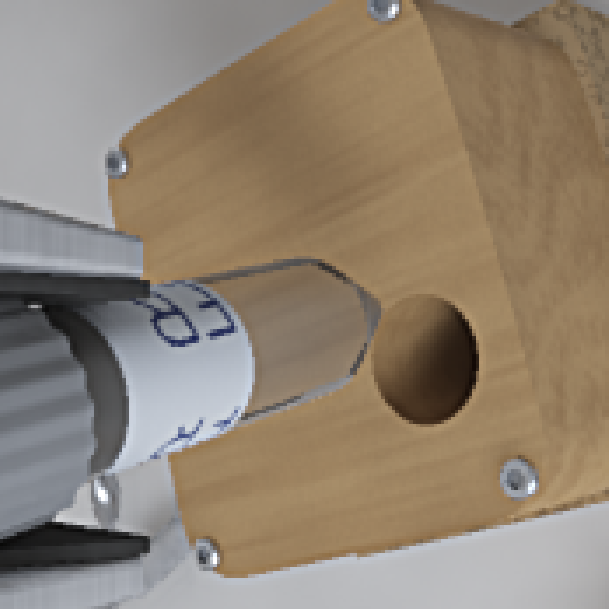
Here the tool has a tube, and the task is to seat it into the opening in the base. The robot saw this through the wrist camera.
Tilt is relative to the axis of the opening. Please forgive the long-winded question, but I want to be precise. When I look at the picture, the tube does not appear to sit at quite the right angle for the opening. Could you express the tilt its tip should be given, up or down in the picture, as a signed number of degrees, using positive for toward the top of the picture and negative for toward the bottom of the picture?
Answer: -7°
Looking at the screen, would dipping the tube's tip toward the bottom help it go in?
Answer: Yes
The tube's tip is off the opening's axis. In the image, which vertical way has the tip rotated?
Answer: Up
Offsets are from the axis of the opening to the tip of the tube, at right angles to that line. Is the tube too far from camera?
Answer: No
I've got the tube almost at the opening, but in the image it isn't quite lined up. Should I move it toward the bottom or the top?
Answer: bottom
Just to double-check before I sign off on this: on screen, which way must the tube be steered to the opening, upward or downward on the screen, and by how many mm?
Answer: Downward, 7.6 mm
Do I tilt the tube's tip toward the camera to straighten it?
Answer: Yes.
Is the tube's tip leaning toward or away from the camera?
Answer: It's leaning away from the camera.
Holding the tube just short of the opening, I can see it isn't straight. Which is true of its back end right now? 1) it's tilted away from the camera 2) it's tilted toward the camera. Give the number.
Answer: 2
